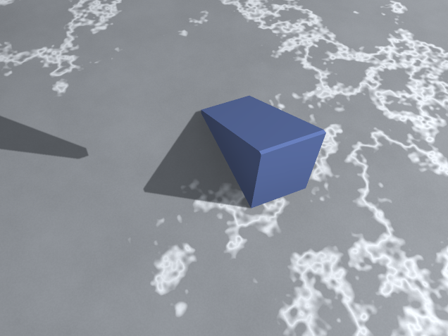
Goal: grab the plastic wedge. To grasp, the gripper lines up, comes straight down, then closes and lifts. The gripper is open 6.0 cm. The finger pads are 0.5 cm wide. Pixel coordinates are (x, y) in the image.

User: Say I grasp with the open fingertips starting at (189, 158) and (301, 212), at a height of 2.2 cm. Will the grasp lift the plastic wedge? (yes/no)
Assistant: no
